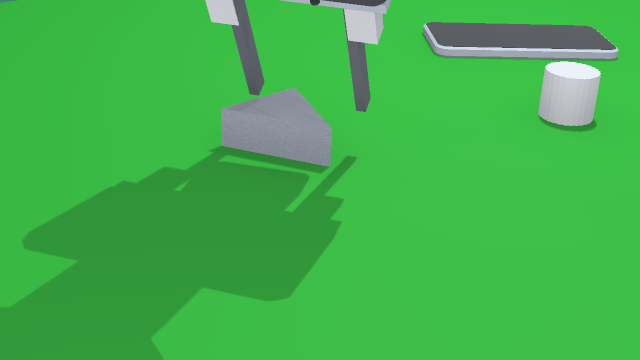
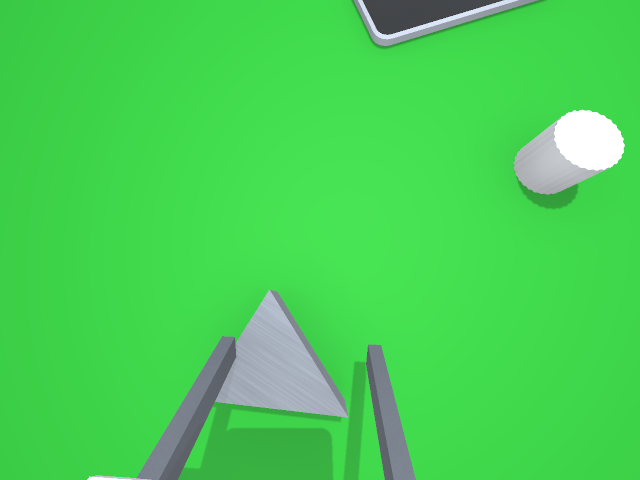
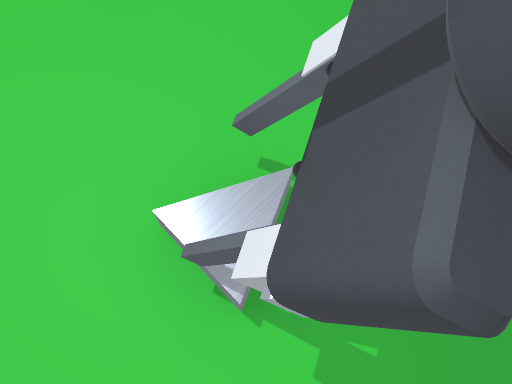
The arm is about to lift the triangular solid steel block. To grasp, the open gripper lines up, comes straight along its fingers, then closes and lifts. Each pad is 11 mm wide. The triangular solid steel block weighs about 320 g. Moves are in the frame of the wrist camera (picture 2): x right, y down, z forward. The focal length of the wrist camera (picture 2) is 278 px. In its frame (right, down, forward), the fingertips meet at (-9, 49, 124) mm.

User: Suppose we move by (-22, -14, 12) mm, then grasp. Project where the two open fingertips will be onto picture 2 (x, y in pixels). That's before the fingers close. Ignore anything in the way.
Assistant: (199, 310) and (318, 316)

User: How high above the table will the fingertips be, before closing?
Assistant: 21 mm

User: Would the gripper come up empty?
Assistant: Yes.
